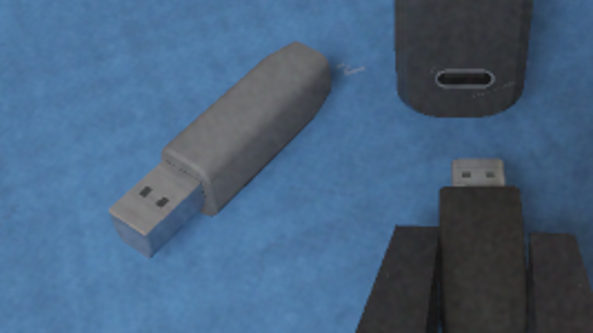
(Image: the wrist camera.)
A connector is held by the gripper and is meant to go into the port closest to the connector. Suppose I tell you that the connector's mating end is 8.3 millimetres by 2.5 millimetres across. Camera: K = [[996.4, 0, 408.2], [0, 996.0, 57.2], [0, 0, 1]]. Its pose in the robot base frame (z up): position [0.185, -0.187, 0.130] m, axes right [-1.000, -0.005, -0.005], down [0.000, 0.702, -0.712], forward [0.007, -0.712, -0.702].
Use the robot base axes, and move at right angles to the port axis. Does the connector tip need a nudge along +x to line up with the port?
yes
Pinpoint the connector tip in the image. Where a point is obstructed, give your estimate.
(477, 162)
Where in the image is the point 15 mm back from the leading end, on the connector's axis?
(480, 243)
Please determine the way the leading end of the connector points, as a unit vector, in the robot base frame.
[-0.01, -1.00, 0.00]
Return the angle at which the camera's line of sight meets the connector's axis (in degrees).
51
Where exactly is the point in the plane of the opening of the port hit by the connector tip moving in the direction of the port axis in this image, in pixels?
(473, 88)
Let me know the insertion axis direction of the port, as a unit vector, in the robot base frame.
[0.00, -1.00, 0.00]
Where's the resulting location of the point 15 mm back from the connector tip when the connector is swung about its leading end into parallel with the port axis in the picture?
(481, 243)
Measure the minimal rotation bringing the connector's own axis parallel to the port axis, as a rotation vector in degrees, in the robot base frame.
[0, 0, 1]
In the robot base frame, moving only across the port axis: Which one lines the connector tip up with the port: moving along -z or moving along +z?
+z
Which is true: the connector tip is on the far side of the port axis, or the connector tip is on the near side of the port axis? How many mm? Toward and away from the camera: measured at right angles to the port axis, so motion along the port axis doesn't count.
2.3 mm to the far side
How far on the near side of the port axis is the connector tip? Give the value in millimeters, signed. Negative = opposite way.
-2.3
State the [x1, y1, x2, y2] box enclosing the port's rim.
[437, 72, 491, 85]
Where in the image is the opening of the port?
(464, 78)
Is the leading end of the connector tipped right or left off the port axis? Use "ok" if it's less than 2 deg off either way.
ok
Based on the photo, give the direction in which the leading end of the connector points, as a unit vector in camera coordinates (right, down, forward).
[0.01, -0.70, 0.71]
